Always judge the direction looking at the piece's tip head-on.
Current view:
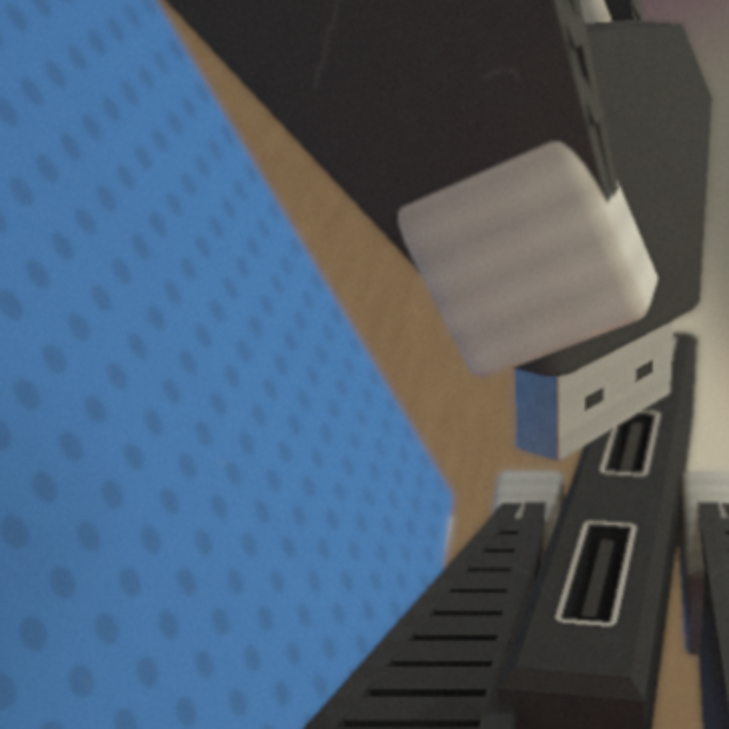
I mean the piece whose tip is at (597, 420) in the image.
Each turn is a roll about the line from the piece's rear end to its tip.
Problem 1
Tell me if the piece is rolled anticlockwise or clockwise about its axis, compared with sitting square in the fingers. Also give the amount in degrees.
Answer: anticlockwise, 26°

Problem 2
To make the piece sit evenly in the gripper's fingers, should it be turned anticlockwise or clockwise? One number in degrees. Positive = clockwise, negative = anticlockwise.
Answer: 26
